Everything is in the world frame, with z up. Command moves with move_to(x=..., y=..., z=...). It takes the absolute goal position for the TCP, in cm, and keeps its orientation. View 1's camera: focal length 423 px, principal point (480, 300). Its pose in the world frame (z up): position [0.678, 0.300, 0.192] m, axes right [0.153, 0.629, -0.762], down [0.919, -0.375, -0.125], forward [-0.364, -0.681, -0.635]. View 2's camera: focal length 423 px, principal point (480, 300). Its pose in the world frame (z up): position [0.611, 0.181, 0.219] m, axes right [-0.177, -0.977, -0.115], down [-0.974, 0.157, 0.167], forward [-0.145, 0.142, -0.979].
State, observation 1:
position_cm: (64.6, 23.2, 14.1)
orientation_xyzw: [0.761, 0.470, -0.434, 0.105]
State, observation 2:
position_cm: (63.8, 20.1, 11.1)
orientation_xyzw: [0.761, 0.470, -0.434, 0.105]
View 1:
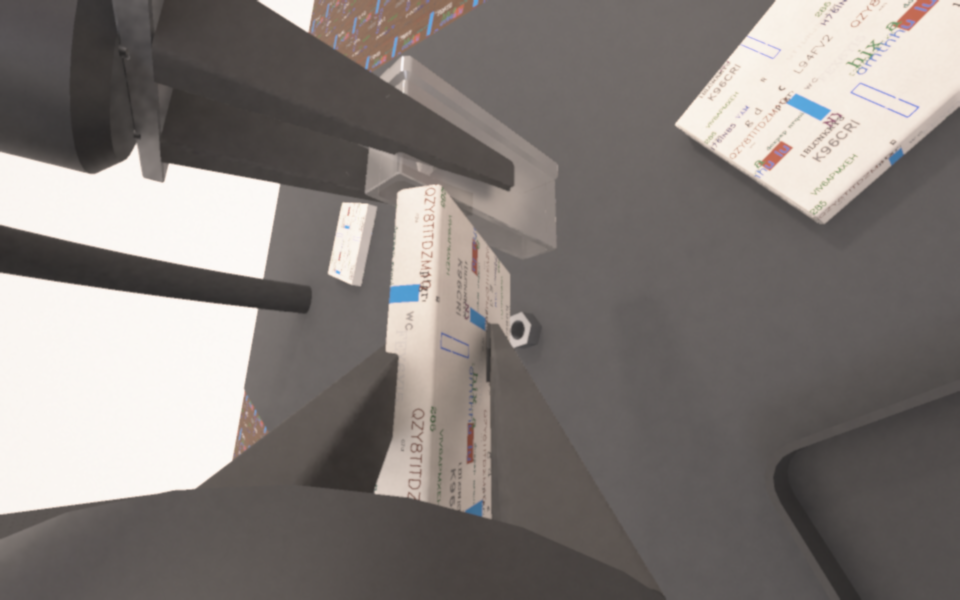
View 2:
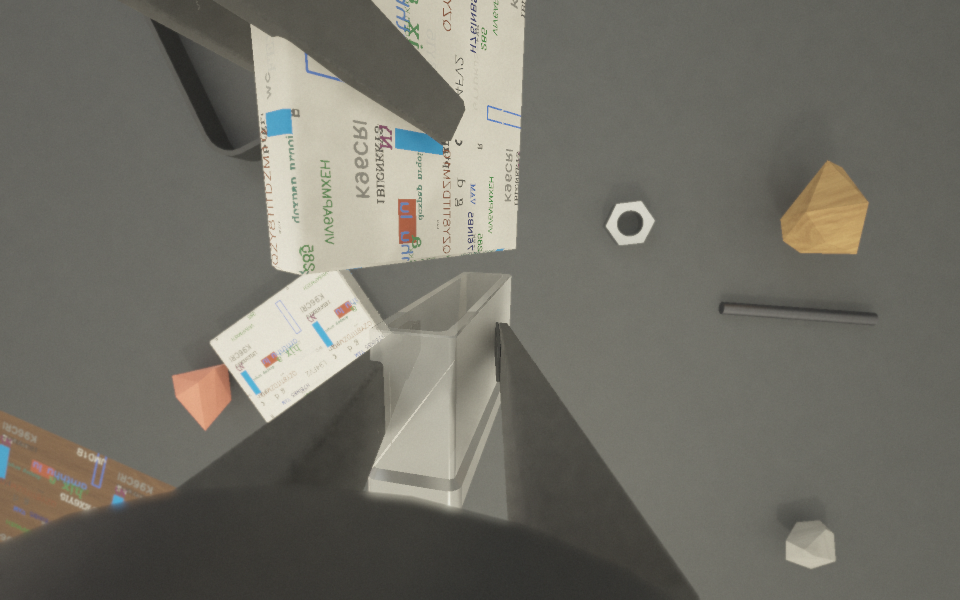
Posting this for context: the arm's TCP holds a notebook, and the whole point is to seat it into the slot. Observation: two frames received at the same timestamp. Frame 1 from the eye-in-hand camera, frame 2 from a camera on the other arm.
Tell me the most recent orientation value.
[0.761, 0.470, -0.434, 0.105]

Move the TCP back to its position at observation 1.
move_to(x=64.6, y=23.2, z=14.1)
